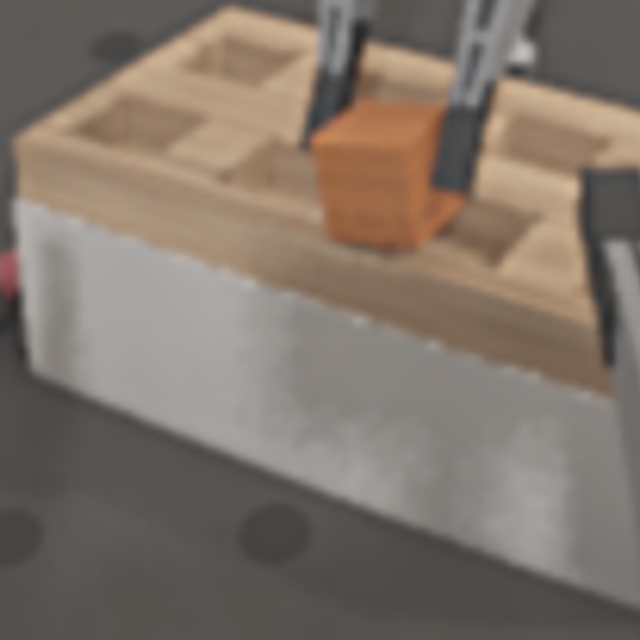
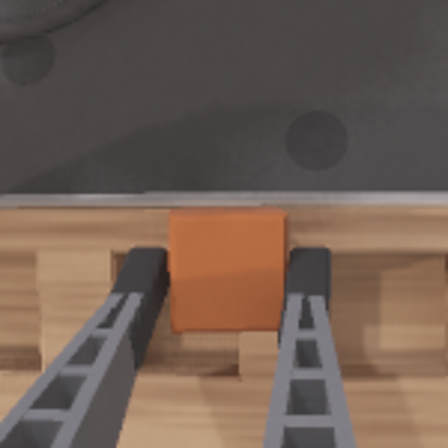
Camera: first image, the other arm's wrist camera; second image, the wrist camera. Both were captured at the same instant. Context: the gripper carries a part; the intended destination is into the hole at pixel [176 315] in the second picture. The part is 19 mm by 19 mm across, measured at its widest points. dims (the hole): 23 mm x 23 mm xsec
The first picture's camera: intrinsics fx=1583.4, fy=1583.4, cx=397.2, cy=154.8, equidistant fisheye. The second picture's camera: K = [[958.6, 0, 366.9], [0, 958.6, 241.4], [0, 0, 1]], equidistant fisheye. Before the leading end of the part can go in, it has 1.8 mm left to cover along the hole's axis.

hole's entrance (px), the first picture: x=464, y=222
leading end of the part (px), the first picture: x=396, y=225
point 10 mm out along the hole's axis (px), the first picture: x=467, y=176
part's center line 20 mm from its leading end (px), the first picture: x=381, y=127
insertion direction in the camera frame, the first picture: [-0.04, 0.88, 0.47]
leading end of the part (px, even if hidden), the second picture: x=223, y=260
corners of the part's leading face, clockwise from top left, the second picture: x=174, y=213, x=270, y=211, x=271, y=306, x=176, y=308
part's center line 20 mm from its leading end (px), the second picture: x=229, y=273
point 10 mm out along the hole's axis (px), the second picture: x=165, y=325
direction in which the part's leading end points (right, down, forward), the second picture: [-0.19, -0.08, 0.98]
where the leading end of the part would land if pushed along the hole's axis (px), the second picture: x=224, y=259
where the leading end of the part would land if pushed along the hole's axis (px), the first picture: x=396, y=233
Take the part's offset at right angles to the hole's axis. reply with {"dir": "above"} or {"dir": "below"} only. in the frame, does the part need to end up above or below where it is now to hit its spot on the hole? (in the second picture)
{"dir": "below"}
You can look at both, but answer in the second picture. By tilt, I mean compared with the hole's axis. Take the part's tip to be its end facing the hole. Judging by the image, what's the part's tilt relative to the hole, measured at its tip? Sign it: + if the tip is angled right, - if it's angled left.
-11.1°
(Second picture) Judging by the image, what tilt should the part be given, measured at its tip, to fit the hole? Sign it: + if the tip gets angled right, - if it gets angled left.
11.1°
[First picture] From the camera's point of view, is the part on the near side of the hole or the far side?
The near side.
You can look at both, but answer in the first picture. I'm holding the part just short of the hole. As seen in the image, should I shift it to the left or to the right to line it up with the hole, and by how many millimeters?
To the right, 12.9 mm
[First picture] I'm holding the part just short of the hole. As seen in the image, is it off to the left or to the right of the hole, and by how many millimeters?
To the left, 12.9 mm
